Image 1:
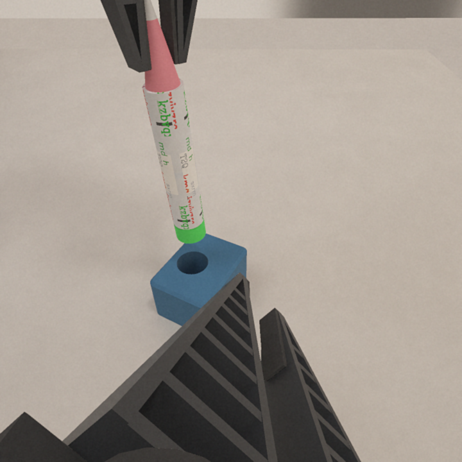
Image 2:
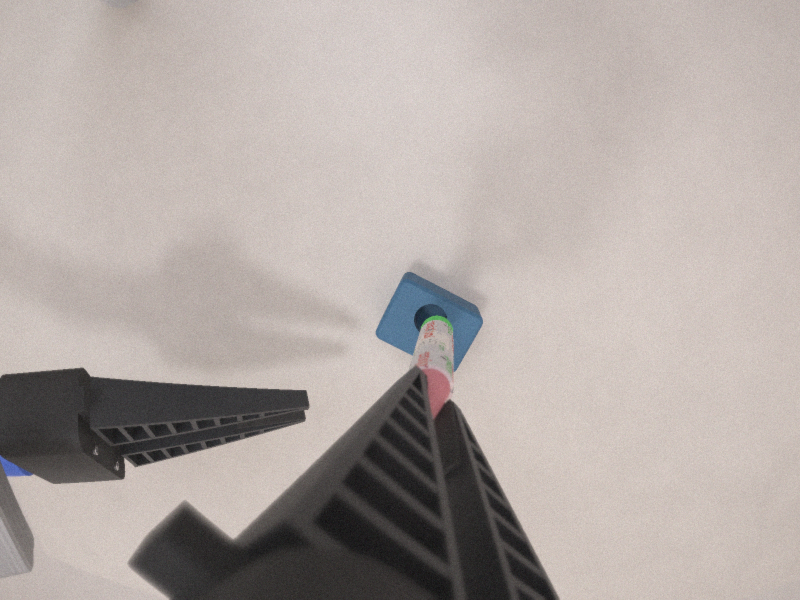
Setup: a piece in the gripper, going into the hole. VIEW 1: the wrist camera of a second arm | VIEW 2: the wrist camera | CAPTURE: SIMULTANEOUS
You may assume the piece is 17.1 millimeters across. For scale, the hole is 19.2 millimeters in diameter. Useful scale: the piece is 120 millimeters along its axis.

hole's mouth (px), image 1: [192, 262]
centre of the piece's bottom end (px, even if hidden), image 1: [191, 234]
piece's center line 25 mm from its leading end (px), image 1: [185, 200]
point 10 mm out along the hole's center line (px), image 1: [191, 250]
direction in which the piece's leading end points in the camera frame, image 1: [0.06, 0.72, 0.70]
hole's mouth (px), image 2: [430, 320]
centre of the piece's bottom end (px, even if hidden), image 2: [437, 331]
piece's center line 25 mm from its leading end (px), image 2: [435, 343]
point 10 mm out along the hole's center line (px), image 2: [430, 324]
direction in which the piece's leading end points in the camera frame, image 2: [0.10, -0.18, 0.98]
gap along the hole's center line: 20.2 mm
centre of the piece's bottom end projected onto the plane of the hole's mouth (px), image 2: [436, 321]
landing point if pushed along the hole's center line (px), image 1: [194, 258]

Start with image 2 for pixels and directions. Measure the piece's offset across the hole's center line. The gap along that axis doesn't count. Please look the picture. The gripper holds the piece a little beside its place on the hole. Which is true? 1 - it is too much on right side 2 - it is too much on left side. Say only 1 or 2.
1

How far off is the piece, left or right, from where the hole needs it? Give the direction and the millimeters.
3.4 mm right

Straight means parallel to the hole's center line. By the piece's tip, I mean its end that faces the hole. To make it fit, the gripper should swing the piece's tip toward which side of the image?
Left

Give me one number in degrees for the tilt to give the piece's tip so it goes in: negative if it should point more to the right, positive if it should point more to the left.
+2°

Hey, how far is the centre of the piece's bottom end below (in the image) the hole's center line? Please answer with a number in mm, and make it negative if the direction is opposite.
0.6

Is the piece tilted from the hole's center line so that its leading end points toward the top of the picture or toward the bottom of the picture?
down

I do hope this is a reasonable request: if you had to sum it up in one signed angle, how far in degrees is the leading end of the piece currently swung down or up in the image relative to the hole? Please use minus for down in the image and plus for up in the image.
-3°
